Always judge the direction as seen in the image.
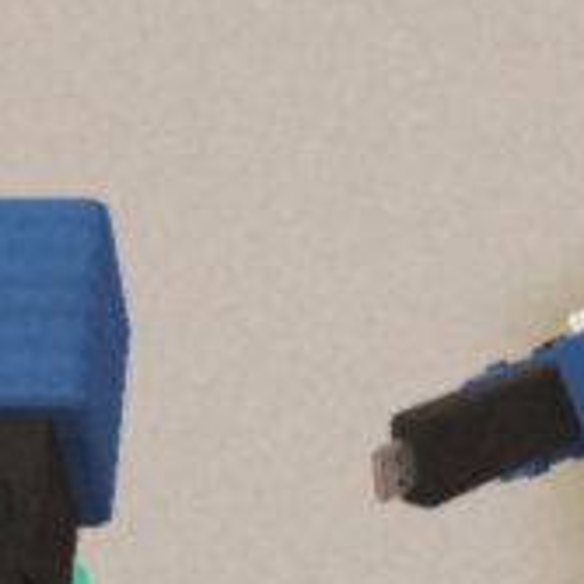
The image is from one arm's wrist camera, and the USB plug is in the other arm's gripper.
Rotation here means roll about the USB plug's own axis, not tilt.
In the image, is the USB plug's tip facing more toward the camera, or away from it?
toward

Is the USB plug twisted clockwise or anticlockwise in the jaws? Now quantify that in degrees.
clockwise, 23 degrees
